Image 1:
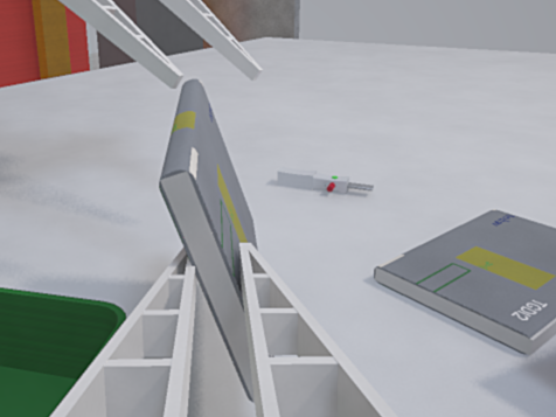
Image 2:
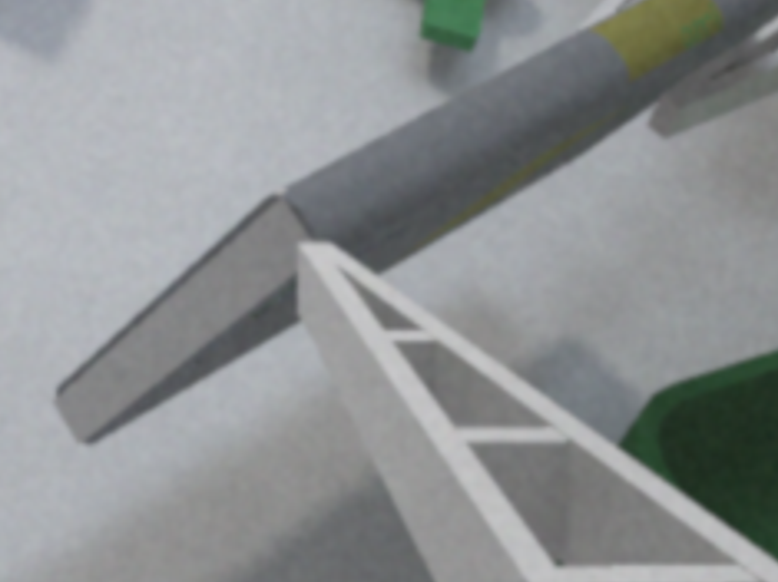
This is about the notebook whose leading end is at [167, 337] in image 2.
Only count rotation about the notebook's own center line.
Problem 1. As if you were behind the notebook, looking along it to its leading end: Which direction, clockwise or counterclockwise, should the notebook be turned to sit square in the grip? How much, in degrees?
clockwise, 19°

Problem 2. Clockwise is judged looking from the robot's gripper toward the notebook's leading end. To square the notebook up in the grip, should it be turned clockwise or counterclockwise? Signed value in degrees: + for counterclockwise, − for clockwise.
-19

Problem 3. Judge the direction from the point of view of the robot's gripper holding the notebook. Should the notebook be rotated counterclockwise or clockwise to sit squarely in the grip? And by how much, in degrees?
clockwise, 19°
